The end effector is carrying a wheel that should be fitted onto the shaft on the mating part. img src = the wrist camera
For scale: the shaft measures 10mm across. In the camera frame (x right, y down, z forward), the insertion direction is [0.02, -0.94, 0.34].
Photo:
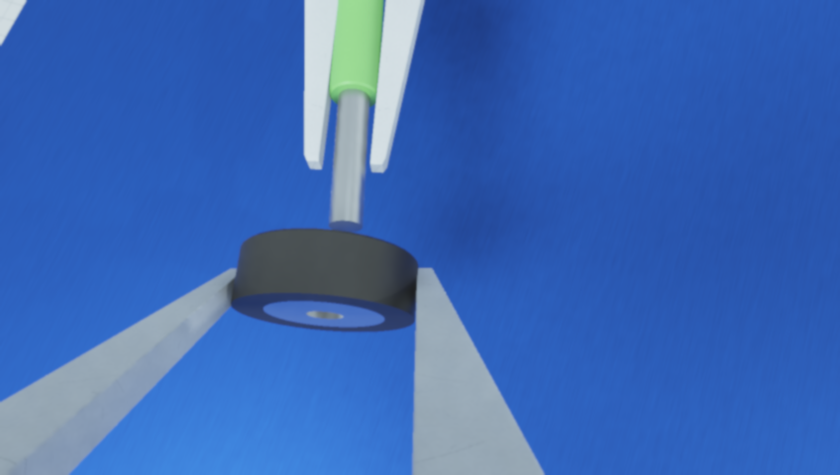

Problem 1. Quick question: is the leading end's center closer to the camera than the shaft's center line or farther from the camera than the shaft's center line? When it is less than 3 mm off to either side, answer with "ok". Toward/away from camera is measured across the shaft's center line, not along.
ok

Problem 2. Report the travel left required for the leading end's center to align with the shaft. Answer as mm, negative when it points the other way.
-3.5

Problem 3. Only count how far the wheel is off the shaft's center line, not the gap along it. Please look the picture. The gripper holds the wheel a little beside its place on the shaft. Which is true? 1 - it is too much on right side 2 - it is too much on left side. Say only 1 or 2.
2

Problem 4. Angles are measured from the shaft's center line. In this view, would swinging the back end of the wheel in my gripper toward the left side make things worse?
Yes

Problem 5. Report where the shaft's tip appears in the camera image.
(345,226)

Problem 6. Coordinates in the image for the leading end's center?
(331,257)

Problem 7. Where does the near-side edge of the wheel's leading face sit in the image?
(332,228)

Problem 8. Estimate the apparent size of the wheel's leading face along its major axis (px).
178 px

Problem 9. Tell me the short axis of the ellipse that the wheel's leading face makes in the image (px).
51 px

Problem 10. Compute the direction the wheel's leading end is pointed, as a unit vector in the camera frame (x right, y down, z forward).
[0.06, -0.94, 0.33]

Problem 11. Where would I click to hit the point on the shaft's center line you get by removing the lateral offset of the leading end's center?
(343,256)

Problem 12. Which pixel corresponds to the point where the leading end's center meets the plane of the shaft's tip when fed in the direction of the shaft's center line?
(333,228)
